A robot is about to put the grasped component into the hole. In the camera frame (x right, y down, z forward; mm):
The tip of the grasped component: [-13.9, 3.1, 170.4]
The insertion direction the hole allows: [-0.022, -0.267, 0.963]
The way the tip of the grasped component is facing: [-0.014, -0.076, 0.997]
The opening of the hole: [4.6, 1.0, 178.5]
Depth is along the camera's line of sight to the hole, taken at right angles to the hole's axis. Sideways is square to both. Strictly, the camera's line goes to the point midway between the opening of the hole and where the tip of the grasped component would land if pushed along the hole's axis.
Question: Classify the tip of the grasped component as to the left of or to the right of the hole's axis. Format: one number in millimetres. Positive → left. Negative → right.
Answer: 18.7
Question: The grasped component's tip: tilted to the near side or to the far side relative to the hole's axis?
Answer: far side
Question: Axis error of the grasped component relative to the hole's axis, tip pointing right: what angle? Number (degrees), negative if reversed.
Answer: 0.6
